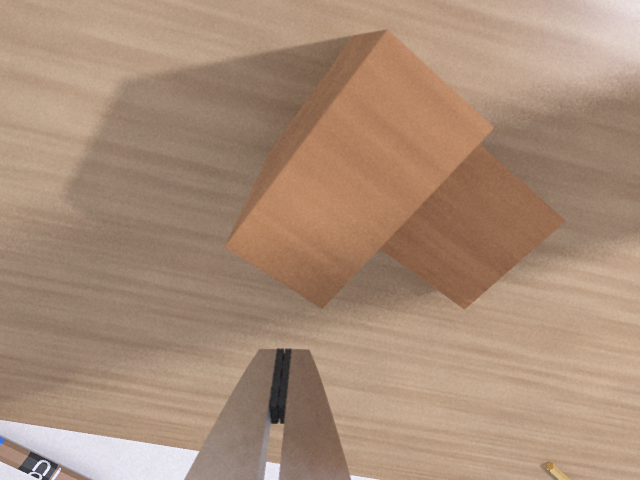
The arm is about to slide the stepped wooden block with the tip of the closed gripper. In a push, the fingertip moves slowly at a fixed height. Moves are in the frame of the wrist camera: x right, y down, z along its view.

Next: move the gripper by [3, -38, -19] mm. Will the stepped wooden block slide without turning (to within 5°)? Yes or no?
No

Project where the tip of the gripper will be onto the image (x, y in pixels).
[289, 213]

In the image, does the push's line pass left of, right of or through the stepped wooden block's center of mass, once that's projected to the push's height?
Left of it

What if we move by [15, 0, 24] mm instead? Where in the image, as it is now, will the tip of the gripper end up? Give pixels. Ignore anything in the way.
[336, 335]

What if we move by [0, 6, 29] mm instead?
[290, 348]
